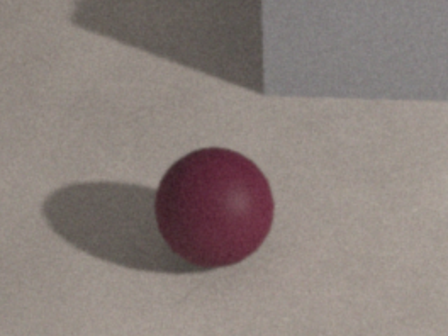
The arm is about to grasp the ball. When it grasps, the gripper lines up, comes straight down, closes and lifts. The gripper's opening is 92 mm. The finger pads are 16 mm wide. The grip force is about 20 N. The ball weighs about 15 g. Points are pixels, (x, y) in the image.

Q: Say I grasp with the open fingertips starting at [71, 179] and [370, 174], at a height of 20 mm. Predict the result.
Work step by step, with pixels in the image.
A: Way in: clear.
The fingers overlap it by 15 mm from their tips.
Width at the pads: 33 mm
Once gripped, the pads press on it about 15° from head-on.
Weight: about 15 g
Center of mass: [214, 207], 10 mm horizontally from the middle of where it's gripped
The pads can hold that.
Answer: It's held firmly, and lifts cleanly.
